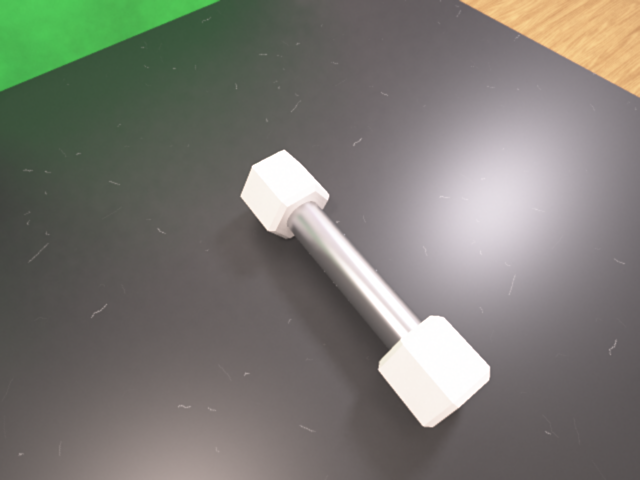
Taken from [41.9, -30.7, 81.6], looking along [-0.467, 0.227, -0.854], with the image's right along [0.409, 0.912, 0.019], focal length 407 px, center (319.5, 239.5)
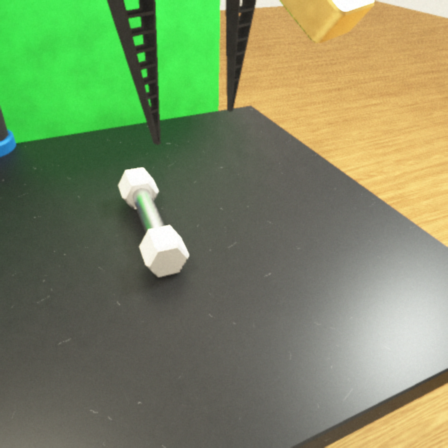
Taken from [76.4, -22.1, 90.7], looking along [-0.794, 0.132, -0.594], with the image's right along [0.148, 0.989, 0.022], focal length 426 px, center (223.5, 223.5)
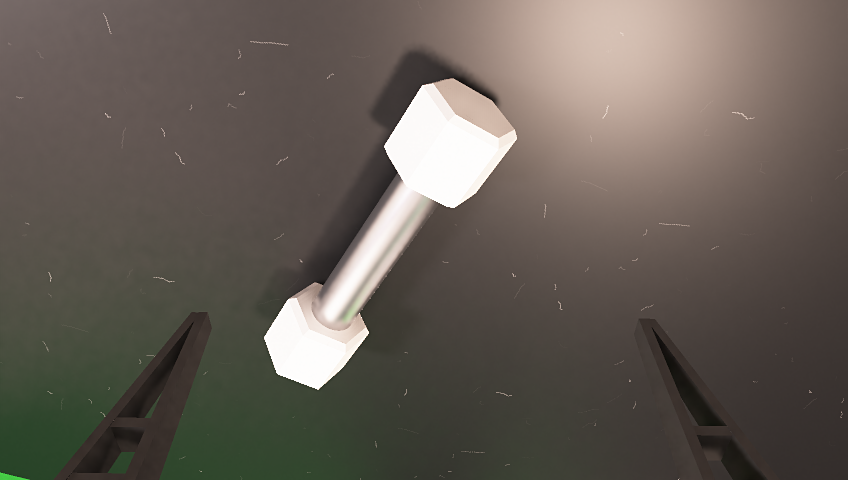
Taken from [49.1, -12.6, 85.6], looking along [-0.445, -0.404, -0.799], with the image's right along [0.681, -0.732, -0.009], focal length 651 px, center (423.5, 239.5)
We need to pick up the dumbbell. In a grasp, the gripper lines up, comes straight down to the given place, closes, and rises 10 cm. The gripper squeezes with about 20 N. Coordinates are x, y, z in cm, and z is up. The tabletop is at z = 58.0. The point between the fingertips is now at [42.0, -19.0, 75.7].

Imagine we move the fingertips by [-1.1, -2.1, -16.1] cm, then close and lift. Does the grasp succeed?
No.

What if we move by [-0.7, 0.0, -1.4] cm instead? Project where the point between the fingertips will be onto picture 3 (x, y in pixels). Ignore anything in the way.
[402, 297]

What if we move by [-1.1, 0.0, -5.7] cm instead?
[399, 202]

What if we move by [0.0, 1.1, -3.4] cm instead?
[391, 203]
